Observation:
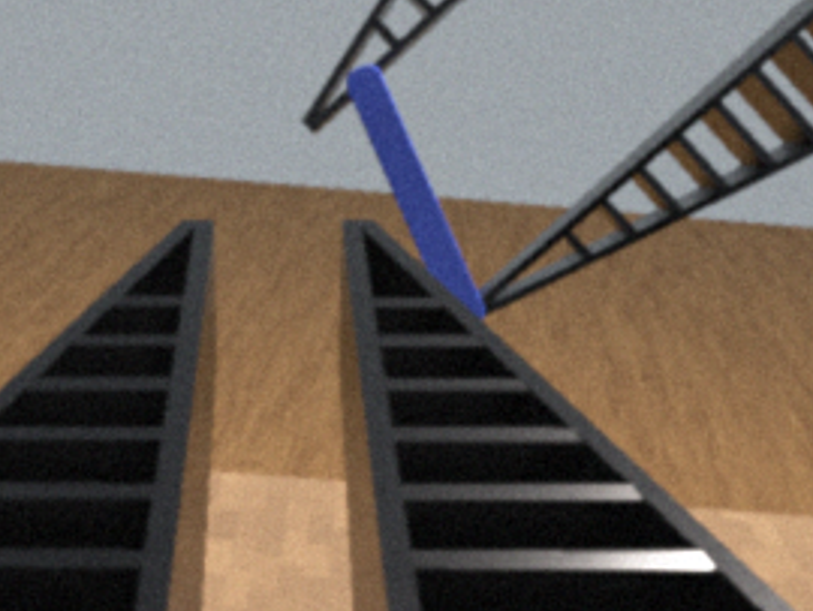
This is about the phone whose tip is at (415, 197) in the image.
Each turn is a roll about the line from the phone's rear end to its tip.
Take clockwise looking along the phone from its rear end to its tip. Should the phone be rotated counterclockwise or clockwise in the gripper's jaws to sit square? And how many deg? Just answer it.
18° clockwise

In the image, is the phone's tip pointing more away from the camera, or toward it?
toward

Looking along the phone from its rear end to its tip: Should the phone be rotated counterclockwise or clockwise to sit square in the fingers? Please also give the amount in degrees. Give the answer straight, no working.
18° clockwise
